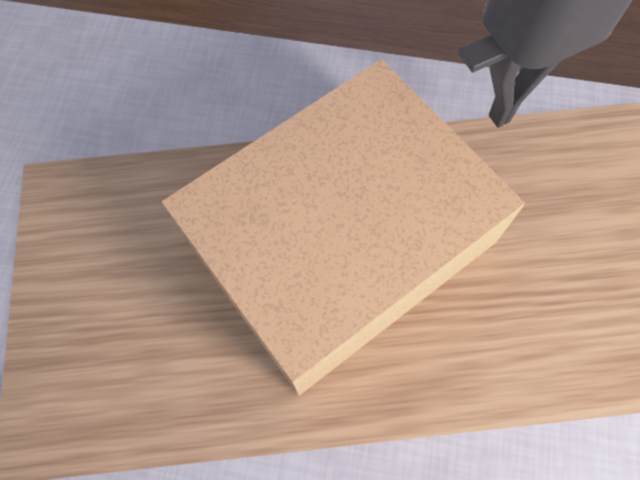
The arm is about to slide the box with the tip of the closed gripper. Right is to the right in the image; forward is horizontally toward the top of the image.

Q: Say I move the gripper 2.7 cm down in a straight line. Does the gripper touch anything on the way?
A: No
